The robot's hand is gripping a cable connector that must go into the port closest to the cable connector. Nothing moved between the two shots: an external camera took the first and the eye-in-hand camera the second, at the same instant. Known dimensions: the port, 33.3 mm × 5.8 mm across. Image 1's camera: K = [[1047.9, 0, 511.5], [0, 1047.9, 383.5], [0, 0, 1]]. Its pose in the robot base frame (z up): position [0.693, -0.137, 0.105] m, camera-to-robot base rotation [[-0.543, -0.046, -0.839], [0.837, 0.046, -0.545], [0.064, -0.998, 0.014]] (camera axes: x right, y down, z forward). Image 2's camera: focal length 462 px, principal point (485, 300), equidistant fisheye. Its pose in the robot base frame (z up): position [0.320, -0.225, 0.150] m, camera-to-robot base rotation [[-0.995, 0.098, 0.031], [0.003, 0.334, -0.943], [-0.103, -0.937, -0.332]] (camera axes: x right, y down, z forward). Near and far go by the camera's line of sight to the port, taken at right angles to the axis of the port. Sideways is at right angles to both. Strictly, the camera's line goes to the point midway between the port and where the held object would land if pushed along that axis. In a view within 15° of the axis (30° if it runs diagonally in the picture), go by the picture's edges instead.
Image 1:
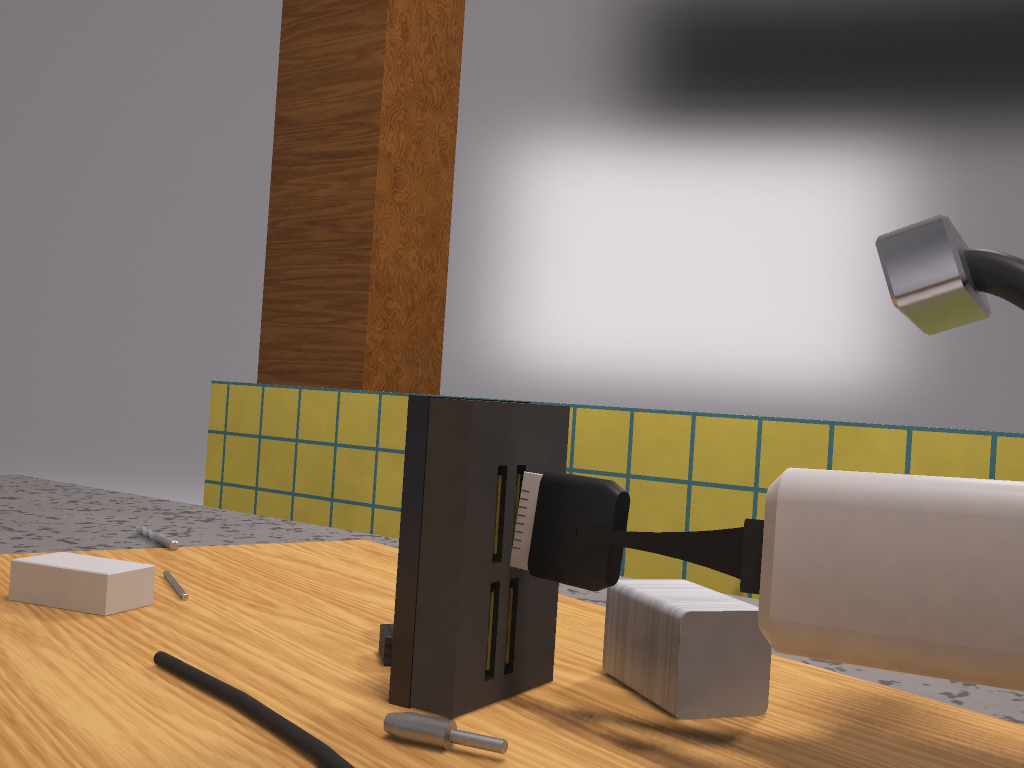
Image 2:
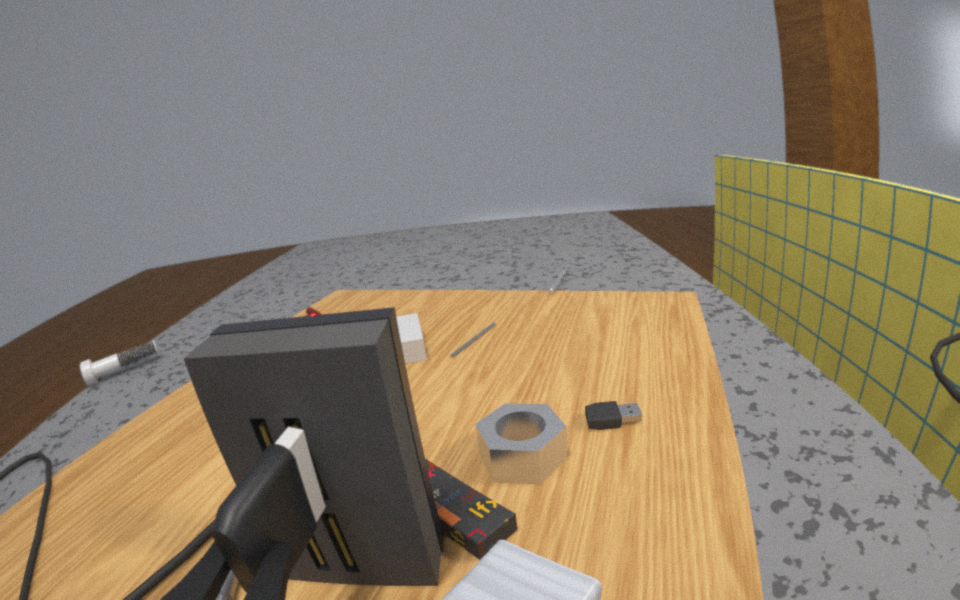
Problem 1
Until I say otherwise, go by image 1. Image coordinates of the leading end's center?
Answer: (521, 519)
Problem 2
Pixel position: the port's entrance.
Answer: (518, 512)
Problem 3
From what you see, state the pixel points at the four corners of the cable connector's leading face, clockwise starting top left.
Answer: (523, 471), (533, 472), (519, 566), (509, 566)
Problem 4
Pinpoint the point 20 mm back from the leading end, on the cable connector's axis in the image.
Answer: (565, 528)
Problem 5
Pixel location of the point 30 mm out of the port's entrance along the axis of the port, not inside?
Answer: (594, 522)
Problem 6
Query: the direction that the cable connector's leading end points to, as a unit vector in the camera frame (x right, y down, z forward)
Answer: [-0.73, -0.06, 0.68]
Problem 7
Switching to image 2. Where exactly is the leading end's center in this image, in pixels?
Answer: (307, 469)
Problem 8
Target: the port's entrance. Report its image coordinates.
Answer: (306, 461)
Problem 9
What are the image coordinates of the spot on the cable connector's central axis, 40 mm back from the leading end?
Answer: (243, 564)
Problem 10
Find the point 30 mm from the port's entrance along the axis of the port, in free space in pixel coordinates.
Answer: (273, 530)
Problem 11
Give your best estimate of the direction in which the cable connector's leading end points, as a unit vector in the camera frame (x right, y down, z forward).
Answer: [0.16, -0.37, 0.92]
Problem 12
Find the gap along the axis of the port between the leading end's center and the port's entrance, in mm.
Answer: 1.2 mm
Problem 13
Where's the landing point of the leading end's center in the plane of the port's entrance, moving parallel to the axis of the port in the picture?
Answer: (308, 467)
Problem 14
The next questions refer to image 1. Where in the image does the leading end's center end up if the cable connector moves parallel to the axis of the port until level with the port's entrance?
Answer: (518, 518)
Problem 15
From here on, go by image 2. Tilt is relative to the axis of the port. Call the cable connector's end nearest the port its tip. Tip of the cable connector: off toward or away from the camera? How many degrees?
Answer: Toward, 7°
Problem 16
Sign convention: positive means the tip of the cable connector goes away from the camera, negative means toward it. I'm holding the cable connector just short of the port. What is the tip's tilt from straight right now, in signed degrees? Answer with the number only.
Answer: -7
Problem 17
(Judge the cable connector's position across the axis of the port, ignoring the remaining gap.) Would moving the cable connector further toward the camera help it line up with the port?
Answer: Yes
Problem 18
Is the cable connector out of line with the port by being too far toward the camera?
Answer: No
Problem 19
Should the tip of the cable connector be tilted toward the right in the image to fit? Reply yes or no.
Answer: no
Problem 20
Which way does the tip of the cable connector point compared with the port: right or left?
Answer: Right
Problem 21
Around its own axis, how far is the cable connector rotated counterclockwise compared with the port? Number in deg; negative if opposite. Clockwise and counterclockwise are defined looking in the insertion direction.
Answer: -6
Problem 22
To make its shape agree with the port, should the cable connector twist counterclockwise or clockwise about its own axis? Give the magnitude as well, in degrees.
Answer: counterclockwise, 6°
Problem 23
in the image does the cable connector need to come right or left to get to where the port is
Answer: left
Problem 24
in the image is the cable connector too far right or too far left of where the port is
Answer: too far right
